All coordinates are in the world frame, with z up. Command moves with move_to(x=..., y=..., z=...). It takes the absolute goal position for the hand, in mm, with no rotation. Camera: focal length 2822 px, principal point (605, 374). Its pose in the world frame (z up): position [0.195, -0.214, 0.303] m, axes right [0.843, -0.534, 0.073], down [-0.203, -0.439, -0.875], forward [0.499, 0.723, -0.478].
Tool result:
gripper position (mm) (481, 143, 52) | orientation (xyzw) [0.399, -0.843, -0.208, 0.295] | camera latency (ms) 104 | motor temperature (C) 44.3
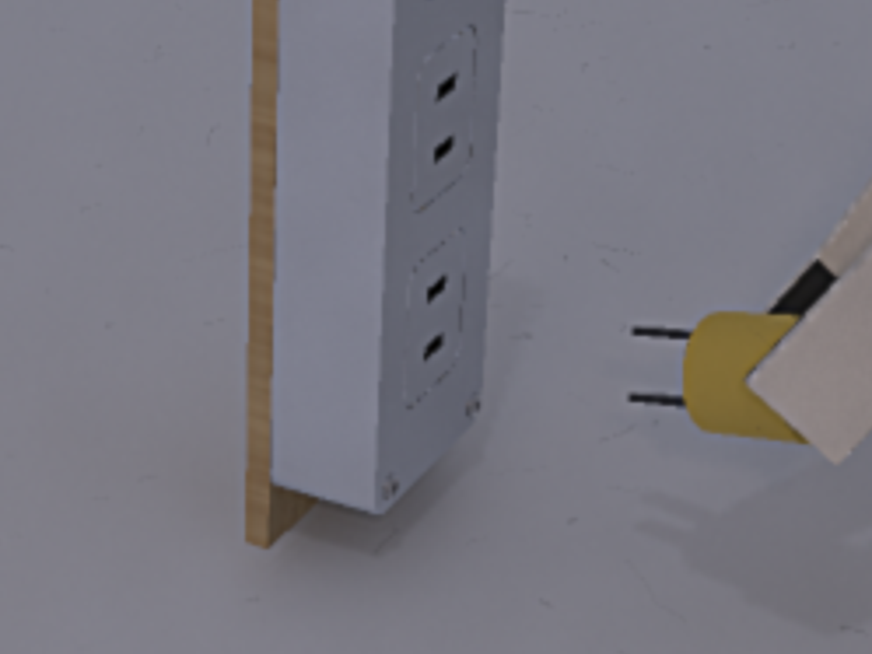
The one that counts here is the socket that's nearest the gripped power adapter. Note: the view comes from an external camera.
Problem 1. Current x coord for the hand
481
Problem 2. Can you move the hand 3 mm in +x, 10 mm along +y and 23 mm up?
move_to(x=484, y=153, z=75)
